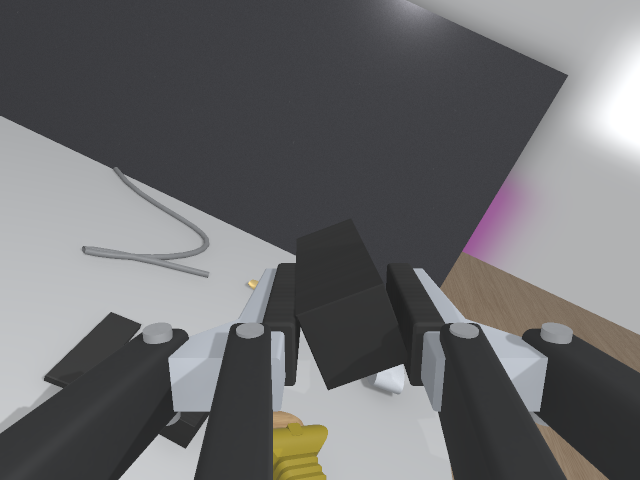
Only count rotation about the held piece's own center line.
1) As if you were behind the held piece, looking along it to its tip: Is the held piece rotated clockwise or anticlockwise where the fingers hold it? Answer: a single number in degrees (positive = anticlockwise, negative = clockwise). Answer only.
21
